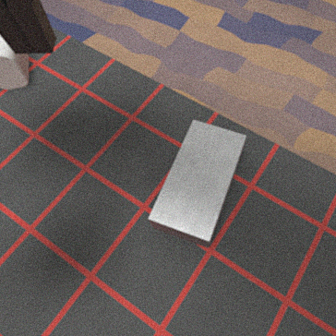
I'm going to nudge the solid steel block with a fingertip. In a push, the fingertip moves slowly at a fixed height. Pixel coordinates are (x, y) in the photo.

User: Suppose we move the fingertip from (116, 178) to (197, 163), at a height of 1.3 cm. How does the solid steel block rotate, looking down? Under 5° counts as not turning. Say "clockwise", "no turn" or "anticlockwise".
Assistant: clockwise

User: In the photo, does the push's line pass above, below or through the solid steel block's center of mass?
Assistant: Above it

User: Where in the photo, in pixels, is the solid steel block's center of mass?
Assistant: (200, 181)
